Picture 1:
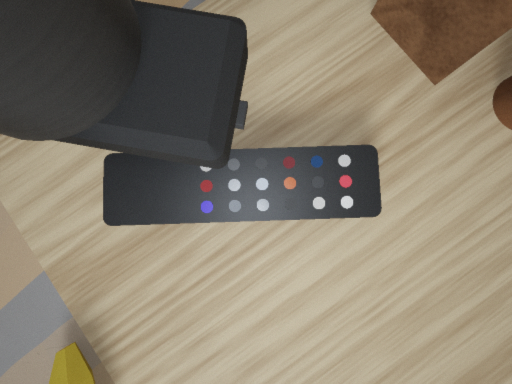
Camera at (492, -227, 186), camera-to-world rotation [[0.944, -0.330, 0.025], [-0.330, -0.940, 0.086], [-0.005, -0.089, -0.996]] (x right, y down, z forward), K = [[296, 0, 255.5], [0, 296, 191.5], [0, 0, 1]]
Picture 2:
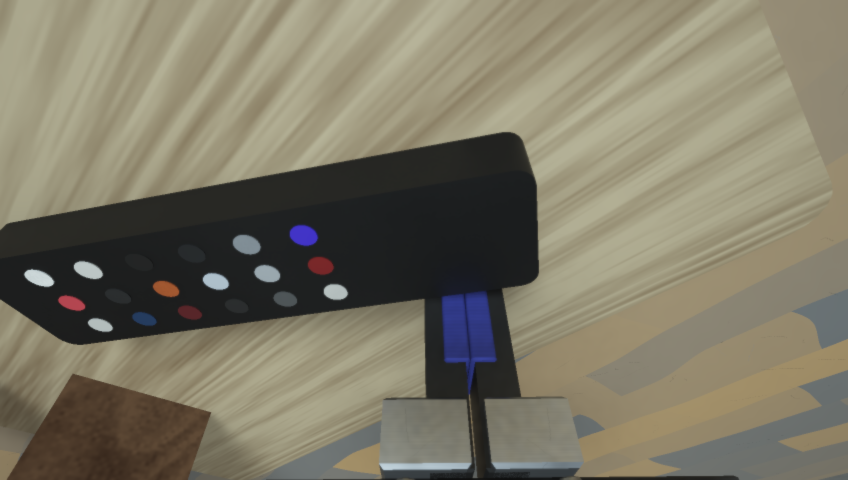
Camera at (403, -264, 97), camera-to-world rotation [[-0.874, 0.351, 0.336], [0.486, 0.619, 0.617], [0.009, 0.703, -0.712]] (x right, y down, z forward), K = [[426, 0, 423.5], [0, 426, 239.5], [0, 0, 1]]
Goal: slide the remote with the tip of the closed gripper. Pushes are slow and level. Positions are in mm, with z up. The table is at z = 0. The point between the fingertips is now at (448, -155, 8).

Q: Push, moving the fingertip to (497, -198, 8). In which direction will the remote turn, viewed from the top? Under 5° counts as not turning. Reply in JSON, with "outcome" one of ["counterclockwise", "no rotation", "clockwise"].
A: {"outcome": "no rotation"}
